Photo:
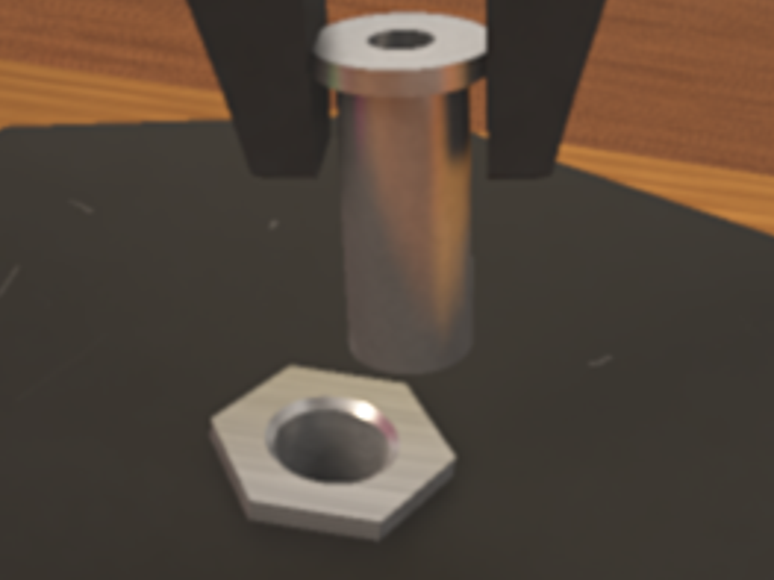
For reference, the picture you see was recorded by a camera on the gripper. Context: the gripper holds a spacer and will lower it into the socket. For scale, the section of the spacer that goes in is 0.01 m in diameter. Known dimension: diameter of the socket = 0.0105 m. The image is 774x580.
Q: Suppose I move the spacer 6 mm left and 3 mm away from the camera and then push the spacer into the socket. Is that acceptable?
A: No. Swing the spacer's top 8 degrees right and 5 degrees toward the camera, pivoting on its tip. Then make that move, and slide it straight in.
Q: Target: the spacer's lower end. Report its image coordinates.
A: (410,341)
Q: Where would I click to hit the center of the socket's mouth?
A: (332,438)
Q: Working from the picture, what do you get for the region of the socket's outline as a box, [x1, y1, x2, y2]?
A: [274, 402, 390, 478]
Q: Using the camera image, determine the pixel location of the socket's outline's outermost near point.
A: (327,477)
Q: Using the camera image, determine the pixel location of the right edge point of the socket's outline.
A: (390,445)
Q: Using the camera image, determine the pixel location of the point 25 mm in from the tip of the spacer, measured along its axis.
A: (401,47)
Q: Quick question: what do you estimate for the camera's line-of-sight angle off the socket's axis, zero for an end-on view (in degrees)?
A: 49 degrees
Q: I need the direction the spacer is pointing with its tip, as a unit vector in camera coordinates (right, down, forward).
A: [0.00, 0.92, 0.38]
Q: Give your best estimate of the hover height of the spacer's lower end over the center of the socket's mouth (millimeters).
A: 14 mm
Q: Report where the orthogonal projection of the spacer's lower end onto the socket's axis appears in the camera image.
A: (343,314)
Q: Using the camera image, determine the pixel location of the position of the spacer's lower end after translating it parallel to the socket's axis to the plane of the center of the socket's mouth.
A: (394,466)
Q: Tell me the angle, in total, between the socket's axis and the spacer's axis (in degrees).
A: 9 degrees
